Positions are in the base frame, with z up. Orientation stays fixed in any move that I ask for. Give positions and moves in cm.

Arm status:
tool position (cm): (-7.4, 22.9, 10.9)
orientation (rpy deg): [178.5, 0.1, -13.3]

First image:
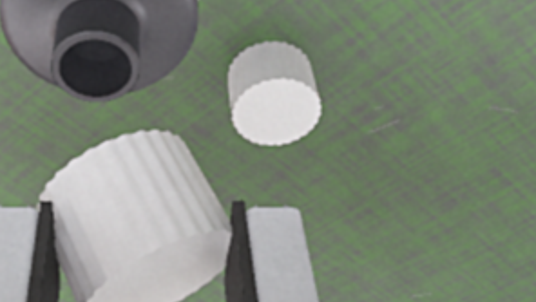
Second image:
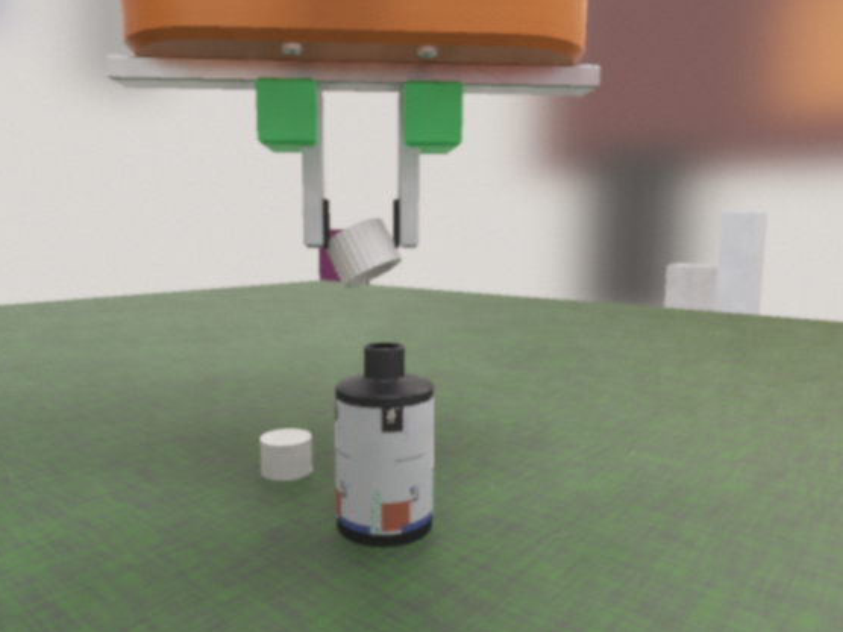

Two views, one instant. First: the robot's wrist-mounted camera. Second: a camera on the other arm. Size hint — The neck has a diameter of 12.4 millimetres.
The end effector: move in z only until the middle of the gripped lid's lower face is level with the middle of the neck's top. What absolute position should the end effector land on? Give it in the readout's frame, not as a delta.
(-7.4, 22.9, 8.7)
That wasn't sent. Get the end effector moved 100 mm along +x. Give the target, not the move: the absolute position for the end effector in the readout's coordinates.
(2.6, 22.9, 10.9)
